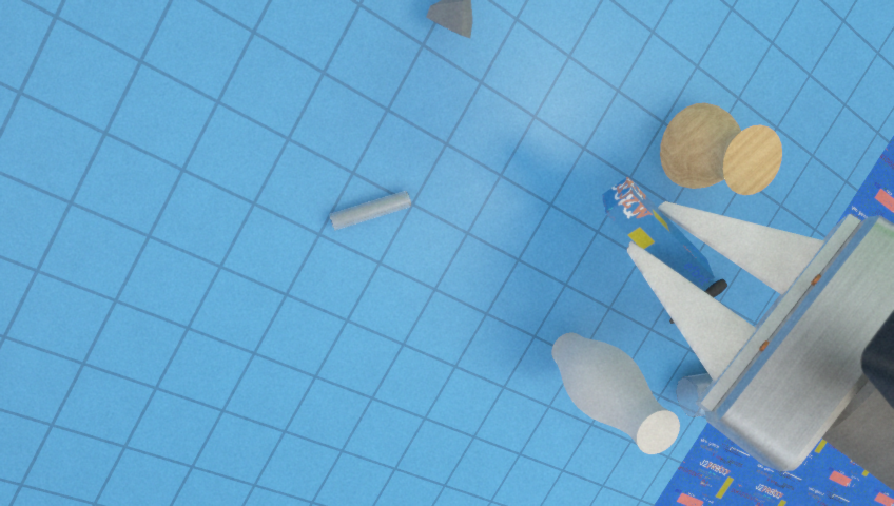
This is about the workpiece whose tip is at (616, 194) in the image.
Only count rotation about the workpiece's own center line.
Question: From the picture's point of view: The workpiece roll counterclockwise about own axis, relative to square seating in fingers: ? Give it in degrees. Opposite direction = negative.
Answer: -32
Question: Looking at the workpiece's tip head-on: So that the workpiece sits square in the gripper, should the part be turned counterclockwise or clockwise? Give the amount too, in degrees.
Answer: counterclockwise, 32°
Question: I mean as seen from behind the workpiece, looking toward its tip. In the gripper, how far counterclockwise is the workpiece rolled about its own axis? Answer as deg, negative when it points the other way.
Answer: +32
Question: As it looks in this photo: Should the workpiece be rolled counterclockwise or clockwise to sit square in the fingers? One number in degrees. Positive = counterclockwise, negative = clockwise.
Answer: +32
